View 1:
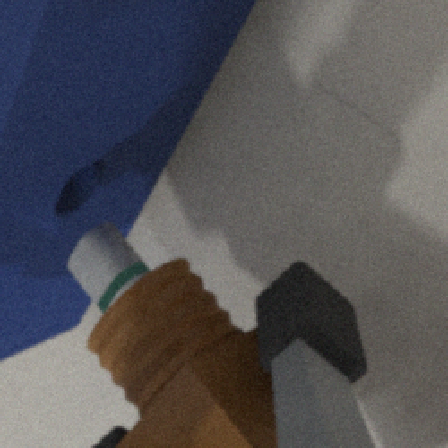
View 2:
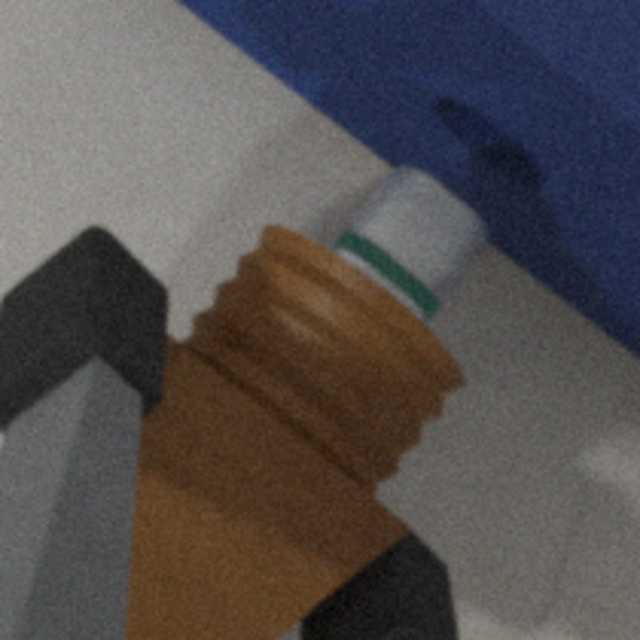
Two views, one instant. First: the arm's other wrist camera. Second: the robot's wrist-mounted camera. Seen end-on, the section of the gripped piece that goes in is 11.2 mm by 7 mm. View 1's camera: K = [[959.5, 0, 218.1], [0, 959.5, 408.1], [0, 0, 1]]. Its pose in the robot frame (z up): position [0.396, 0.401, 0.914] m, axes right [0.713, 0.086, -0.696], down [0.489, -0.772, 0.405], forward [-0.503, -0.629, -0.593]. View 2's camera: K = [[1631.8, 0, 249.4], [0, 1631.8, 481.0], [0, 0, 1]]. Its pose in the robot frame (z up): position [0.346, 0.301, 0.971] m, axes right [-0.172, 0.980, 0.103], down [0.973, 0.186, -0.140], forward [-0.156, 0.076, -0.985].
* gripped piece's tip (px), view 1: (90, 245)
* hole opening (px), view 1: (82, 189)
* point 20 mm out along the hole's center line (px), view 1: (155, 285)
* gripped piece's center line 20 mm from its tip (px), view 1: (166, 344)
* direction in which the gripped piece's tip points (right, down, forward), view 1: [-0.61, -0.78, 0.15]
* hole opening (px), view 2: (488, 146)
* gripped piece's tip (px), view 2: (443, 203)
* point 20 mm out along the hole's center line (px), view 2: (365, 305)
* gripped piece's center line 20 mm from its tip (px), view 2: (313, 372)
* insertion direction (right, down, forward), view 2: [0.60, -0.78, 0.17]
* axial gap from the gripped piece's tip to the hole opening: 9.5 mm
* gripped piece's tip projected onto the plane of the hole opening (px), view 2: (503, 126)
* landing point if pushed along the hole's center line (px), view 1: (55, 198)
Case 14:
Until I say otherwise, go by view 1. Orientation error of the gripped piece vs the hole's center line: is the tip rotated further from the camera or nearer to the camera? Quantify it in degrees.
0 degrees
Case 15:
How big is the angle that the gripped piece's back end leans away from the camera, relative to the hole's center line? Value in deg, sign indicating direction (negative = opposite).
0
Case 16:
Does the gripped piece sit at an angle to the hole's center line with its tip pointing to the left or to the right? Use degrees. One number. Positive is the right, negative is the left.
-1
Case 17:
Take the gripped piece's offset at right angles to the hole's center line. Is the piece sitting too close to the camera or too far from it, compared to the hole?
Too close
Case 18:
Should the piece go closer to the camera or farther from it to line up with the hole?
Farther
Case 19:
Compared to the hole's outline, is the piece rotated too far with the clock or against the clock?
with
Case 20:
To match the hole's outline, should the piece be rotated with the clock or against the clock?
against
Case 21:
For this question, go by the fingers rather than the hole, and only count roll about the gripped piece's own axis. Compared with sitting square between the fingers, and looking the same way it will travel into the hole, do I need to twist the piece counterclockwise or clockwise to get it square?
clockwise
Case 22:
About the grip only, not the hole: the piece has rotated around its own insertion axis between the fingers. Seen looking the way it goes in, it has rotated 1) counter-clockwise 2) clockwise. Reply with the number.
1
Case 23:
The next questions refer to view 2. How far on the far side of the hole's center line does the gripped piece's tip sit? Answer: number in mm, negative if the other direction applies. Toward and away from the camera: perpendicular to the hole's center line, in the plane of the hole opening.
-5.4
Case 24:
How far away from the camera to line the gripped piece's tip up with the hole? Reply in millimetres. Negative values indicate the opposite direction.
+5.4
